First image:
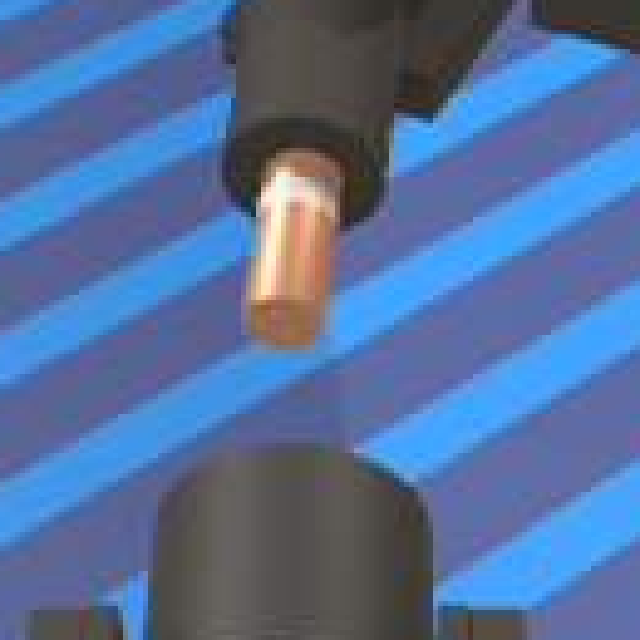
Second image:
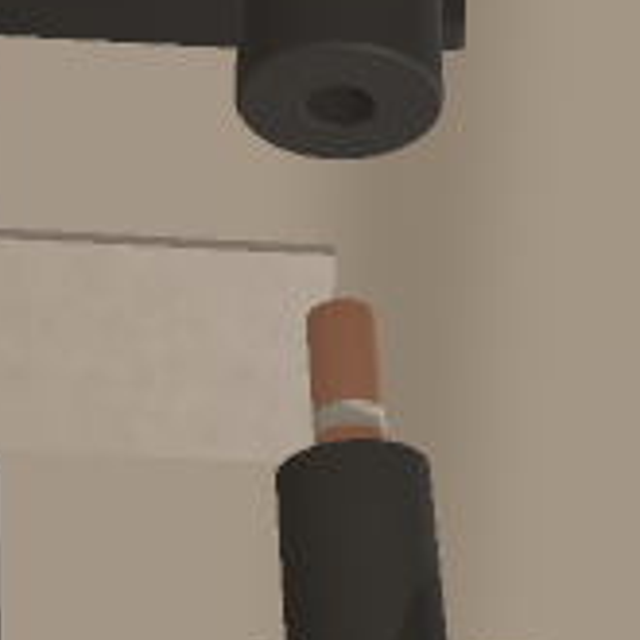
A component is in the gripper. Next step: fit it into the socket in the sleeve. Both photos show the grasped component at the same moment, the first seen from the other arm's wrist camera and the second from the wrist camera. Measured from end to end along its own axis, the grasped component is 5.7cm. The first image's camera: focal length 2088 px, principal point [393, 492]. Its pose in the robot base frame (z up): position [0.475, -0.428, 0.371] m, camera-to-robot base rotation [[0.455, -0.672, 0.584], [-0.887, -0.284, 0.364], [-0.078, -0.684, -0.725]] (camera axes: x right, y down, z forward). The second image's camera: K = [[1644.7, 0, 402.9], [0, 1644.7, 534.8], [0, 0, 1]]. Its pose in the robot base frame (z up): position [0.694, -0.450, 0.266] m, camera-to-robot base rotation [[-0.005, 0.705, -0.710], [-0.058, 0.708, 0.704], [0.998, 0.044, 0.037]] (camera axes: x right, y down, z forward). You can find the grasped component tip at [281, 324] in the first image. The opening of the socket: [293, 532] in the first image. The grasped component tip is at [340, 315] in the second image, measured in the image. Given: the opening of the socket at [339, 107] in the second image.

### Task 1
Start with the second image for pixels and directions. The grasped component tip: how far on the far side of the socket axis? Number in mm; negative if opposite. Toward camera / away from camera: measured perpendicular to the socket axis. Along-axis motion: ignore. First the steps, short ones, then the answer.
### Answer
The second image: tip at [340, 315], socket at [339, 107]
The first image: tip at [281, 324], socket at [293, 532]
Let g be the gap along the axis, d the offset away from the second image's camera, and s the offset to the right in the second image
s ≈ 0.1 mm
In the second image it looks 18.3 mm out along the axis: 0.84 g + 0.54 d = 18.3
In the first image it looks -1.6 mm across the axis (right is positive): -0.99 d - 0.13 s = -1.6
Solving: g = 20.8 mm, d = 1.6 mm
Answer: +1.6
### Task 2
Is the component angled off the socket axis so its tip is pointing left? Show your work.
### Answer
Tip at [340, 315]
30 mm back along its center line: [365, 626]
If it were straight, that would be at [339, 636]
The difference has a component of 24.8 px right
At about 11.85 px/mm, that's 24.8 / 11.85 = 2.1 mm
Its back end leans asin(2.1 / 30) = 4° that way, so its tip points left
Answer: Yes
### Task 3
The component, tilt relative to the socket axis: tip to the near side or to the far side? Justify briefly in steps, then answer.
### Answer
If it were straight, the component would be seen about 64° from end-on
It's seen about 60° from end-on
Its back end leans 64 - 60 = 4° to the near side, so its tip points to the far side
Answer: Far side
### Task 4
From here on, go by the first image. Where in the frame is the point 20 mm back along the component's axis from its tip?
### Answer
[308, 141]
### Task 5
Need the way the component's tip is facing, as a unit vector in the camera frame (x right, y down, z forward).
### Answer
[-0.08, 0.80, -0.59]
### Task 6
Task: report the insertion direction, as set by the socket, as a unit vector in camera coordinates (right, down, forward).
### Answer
[0.00, 0.76, -0.66]
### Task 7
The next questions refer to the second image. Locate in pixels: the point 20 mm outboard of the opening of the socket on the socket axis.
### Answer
[339, 300]
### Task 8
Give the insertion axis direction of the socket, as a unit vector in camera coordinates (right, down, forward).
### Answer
[-0.01, -0.95, 0.31]
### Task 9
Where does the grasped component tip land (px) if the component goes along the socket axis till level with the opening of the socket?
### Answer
[340, 116]
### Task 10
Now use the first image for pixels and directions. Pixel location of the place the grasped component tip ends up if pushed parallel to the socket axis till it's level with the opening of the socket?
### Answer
[271, 532]
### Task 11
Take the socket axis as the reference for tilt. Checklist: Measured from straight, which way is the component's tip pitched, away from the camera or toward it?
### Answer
The tip is pitched 5° away from the camera.
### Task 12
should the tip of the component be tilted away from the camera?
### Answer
no
